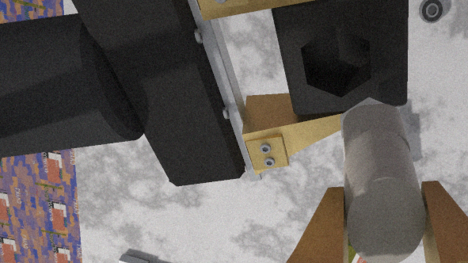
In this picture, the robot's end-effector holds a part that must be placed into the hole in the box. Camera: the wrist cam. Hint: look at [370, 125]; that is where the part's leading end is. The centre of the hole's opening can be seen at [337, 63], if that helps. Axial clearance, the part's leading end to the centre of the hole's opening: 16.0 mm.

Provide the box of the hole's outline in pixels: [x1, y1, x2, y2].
[301, 26, 371, 96]

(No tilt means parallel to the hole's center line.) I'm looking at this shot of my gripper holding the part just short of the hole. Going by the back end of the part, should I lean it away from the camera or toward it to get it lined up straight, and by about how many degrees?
Away from the camera, 2°

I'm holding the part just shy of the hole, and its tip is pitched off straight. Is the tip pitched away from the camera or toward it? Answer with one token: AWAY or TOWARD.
AWAY

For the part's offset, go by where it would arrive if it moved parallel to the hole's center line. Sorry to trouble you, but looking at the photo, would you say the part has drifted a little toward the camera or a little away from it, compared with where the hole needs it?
away

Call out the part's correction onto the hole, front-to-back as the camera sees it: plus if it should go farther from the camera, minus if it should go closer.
-19.7 mm

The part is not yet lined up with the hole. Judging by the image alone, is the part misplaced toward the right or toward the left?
Toward the right

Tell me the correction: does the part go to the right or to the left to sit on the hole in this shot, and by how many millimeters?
To the left, 11.8 millimeters

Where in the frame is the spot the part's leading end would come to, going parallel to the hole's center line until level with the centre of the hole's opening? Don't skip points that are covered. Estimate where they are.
[367, 104]

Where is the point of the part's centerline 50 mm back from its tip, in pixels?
[383, 209]

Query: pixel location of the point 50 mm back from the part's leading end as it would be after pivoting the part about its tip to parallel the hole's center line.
[379, 214]

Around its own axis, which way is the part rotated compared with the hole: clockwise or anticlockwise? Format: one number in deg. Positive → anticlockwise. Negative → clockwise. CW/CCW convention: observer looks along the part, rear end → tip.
-1

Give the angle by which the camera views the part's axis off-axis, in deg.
33 degrees

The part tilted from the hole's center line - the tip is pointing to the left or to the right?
left

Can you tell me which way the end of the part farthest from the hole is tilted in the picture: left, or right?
Right
